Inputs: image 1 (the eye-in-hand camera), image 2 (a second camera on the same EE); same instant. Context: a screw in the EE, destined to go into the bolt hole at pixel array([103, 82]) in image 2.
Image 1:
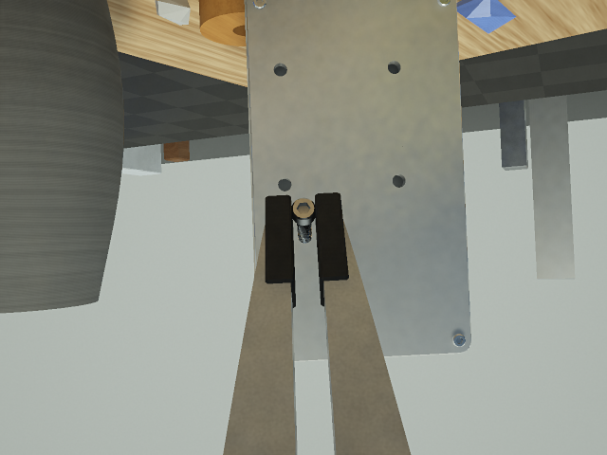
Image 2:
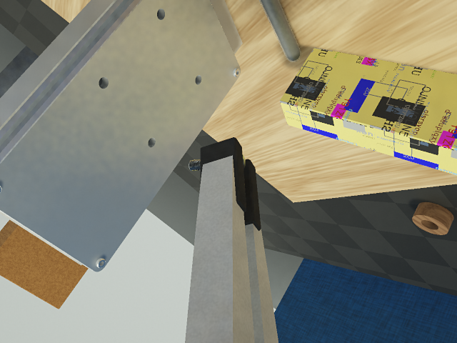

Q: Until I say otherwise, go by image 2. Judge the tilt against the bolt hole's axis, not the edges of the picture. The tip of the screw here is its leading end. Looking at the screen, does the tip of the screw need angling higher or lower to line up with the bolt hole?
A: Higher

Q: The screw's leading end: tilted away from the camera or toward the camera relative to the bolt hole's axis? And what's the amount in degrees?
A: Unclear from this view: somewhere between 15° toward and 13° away. A closer look or another angle would help.

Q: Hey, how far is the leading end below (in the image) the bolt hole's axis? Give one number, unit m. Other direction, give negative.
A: 0.0206

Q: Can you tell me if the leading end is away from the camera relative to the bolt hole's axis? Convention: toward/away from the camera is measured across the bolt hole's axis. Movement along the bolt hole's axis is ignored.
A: no

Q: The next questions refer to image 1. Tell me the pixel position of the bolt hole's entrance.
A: [284, 184]

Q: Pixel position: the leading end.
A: [305, 237]

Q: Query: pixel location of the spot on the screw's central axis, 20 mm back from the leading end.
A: [303, 208]

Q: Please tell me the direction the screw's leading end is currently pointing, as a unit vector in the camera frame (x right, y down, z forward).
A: [0.02, 0.38, 0.93]

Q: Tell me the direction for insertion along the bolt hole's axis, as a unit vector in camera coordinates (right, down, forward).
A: [-0.06, 0.02, 1.00]

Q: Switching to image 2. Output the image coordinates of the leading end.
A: [191, 165]

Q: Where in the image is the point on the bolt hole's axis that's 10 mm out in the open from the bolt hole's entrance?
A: [117, 86]

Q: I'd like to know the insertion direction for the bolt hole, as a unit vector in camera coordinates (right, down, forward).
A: [-0.78, -0.29, 0.55]

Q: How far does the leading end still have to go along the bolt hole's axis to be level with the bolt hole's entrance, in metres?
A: 0.0685 m

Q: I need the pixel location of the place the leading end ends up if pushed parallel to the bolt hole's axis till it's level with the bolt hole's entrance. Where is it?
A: [77, 122]

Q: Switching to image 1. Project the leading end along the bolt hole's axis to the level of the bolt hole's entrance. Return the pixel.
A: [294, 238]
